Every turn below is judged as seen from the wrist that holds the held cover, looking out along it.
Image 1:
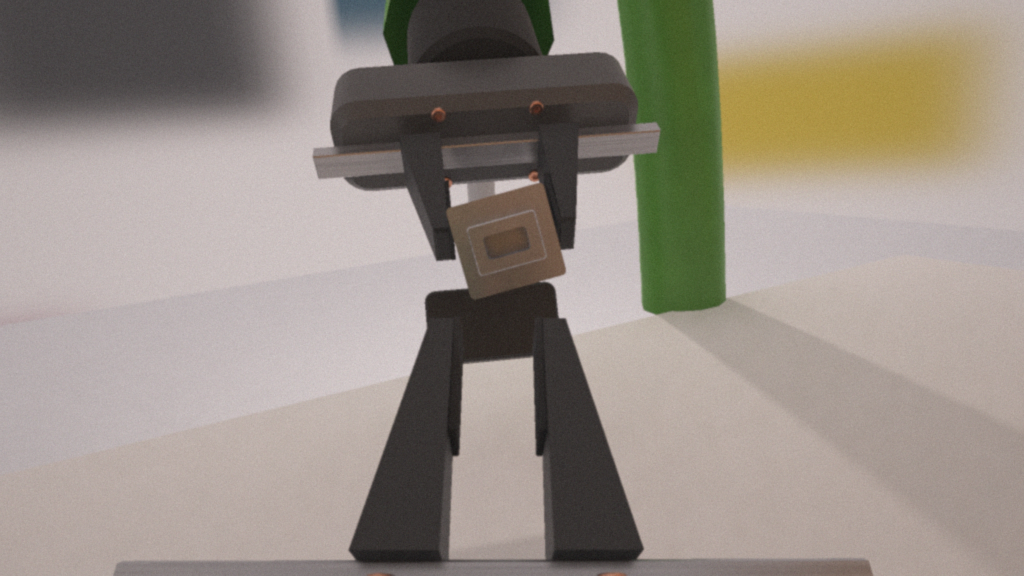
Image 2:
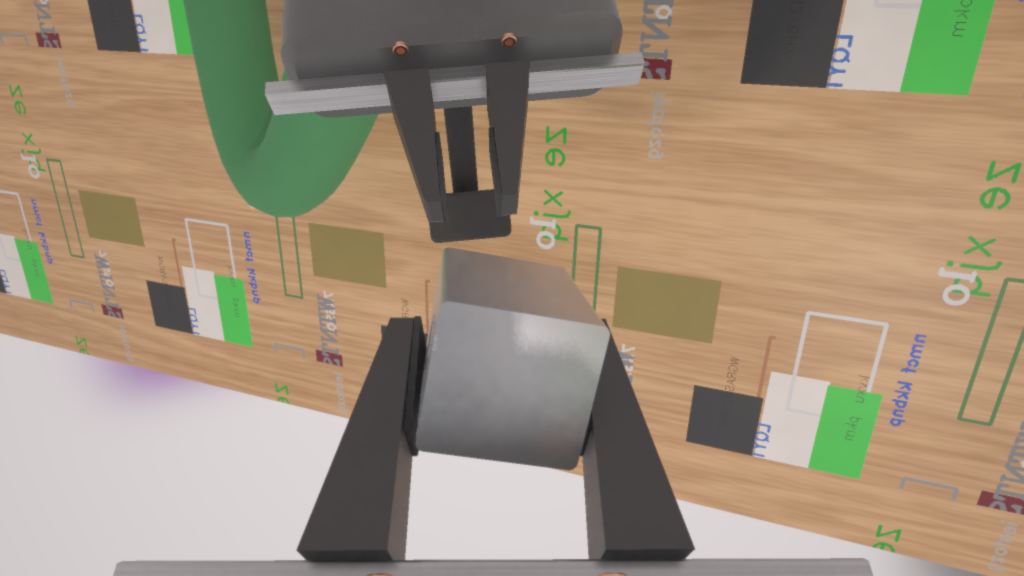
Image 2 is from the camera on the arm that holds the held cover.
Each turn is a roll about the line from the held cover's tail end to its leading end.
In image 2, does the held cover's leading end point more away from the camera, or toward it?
Away

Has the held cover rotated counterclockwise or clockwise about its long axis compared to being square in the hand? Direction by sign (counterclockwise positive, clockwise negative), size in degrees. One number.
-10.7

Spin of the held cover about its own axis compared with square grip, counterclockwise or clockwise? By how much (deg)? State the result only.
Clockwise, 10.7 deg
